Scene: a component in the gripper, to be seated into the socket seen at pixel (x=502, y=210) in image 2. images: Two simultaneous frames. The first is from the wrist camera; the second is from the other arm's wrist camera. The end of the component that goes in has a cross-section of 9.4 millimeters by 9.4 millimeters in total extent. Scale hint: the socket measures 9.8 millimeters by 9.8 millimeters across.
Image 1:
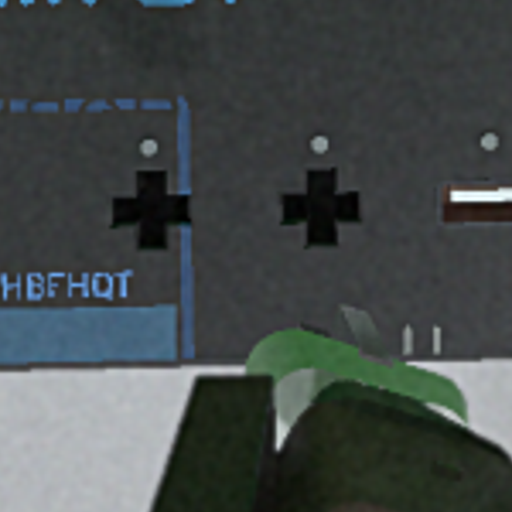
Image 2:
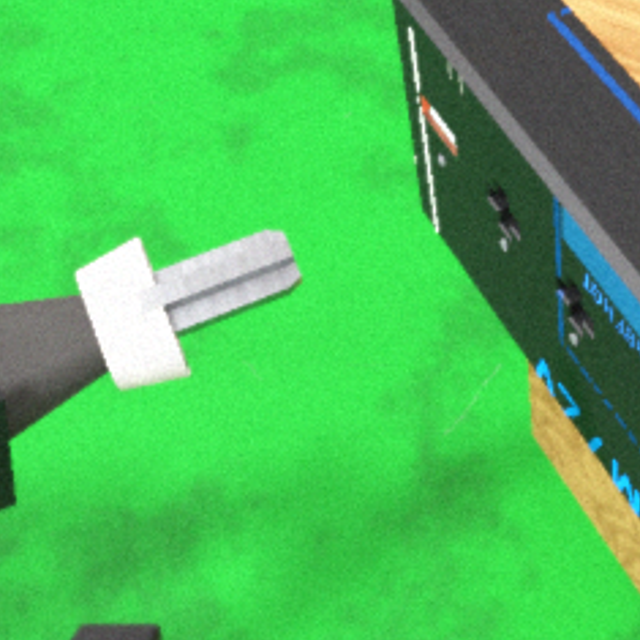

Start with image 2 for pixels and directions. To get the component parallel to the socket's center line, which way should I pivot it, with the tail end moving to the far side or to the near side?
Near side

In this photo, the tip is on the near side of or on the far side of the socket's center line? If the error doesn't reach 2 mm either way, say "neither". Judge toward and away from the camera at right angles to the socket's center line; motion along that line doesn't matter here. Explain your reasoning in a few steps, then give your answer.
Image 2: tip at (293, 256), socket at (502, 210)
Image 1: tip at (336, 345), socket at (320, 206)
Let g be the gap along the axis, d the offset away from image 2's camera, and s the offset downward in image 2
s ≈ -6.4 mm
In image 2 it looks 30.2 mm out along the axis: 0.96 g + 0.29 d = 30.2
In image 1 it looks 14.2 mm out along the axis: 0.22 g - 0.82 d - 0.53 s = 14.2
Solving: g = 32.8 mm, d = -4.4 mm
So: Near side

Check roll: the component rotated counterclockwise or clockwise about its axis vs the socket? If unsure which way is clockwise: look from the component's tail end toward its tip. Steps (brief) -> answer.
Across its tip, its midline runs from (284, 234) to (301, 278)
Matched to the socket, that would run from (285, 239) to (300, 274)
So it's rolled about 20° clockwise
So: Clockwise
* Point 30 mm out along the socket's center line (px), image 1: (314, 269)
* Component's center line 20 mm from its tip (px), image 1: (358, 400)
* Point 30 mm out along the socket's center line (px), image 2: (324, 290)
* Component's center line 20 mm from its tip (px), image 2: (158, 308)
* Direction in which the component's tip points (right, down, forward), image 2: [0.91, -0.36, 0.21]
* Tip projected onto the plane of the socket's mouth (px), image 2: (493, 168)
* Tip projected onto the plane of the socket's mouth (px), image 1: (338, 263)
